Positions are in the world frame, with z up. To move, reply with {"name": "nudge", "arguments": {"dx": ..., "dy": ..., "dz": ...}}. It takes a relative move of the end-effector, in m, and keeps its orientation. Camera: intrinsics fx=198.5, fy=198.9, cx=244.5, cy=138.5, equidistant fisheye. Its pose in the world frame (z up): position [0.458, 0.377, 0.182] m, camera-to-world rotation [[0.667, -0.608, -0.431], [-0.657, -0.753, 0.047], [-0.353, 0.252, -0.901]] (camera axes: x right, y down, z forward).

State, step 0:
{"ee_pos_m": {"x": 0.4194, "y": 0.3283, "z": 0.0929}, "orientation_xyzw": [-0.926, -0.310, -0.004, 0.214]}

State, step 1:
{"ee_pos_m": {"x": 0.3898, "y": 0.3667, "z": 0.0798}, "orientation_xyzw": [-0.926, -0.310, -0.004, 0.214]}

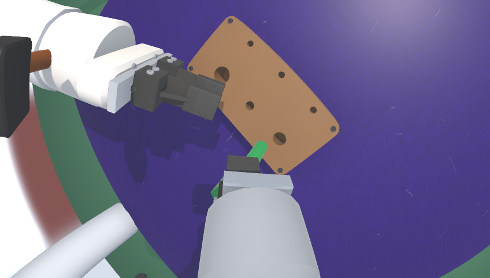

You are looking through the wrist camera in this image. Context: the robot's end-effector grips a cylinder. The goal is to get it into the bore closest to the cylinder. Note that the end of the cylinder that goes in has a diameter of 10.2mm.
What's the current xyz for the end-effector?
{"x": 0.3898, "y": 0.3667, "z": 0.0798}
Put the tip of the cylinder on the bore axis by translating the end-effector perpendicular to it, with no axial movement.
{"name": "nudge", "arguments": {"dx": 0.0113, "dy": -0.0055, "dz": 0.0000}}
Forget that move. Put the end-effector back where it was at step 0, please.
{"name": "nudge", "arguments": {"dx": 0.0296, "dy": -0.0384, "dz": 0.0131}}
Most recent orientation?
[-0.926, -0.310, -0.004, 0.214]
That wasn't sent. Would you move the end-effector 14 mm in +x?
{"name": "nudge", "arguments": {"dx": 0.0140, "dy": 0.0000, "dz": 0.0000}}
